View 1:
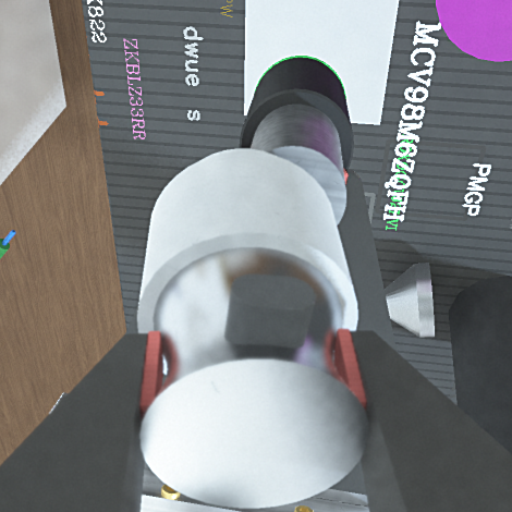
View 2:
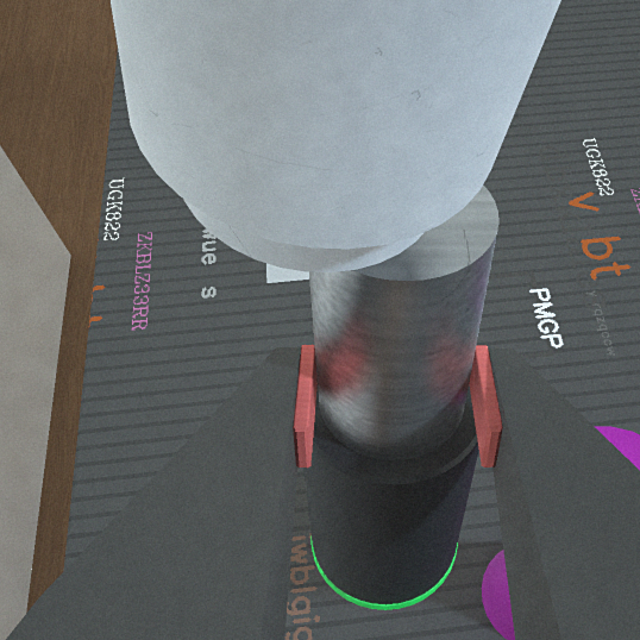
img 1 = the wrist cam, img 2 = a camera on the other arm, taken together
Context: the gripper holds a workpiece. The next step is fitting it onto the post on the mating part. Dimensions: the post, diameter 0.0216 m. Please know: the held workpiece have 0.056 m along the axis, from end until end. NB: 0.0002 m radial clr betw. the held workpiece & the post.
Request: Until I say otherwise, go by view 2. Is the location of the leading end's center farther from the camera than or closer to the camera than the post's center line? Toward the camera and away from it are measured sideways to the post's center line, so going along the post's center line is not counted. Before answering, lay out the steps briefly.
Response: View 2: leading end at [312, 166], post at [402, 211]
View 1: leading end at [241, 212], post at [292, 198]
Let g be the gap along the axis, d the offset away from view 2's camera, and s the offset to the right in view 2
s ≈ -9.5 mm
In view 2 it looks 4.1 mm out along the axis: 0.76 g + 0.64 d + 0.05 s = 4.1
In view 1 it looks 3.2 mm out along the axis: 0.35 g - 0.93 d + 0.08 s = 3.2
Solving: g = 7.3 mm, d = -1.5 mm
=> closer
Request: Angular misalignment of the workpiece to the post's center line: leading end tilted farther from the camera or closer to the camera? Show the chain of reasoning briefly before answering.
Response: Leading end at [312, 166]
10 mm back along its center line: [322, 88]
If it were straight, that would be at [307, 76]
The difference has a component of 9.0 px closer to the camera
At about 5.91 px/mm, that's 9.0 / 5.91 = 1.5 mm
Its rear end leans asin(1.5 / 10) = 9° that way, so its leading end points farther from the camera
=> farther
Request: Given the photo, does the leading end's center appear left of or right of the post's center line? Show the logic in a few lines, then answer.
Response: Leading end at [312, 166], post at [402, 211]
Gap along the axis ≈ 7.2 mm
Pushed straight on, it lands at [316, 220]
Its miss has a component of 85.9 px left
Scale that way ≈ 9.06 px/mm
Offset = 85.9 / 9.06 = 9.5 mm
=> left
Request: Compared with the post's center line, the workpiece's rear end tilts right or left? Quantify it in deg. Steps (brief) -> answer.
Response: Leading end at [312, 166]
10 mm back along its center line: [322, 88]
If it were straight, that would be at [307, 76]
The difference has a component of 15.7 px right
At about 11.01 px/mm, that's 15.7 / 11.01 = 1.4 mm
Its rear end leans asin(1.4 / 10) = 8° that way, so its leading end points left
=> 8 degrees right
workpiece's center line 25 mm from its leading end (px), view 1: [246, 292]
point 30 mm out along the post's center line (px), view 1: [287, 264]
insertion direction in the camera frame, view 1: [0.10, -0.48, 0.87]
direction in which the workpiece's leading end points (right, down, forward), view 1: [-0.03, -0.62, 0.78]
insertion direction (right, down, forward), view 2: [-0.03, 0.66, 0.75]
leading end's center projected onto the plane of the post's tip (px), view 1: [244, 199]
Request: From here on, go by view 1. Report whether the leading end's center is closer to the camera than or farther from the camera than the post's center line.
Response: farther
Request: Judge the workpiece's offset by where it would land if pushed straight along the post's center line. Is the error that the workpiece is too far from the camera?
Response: Yes
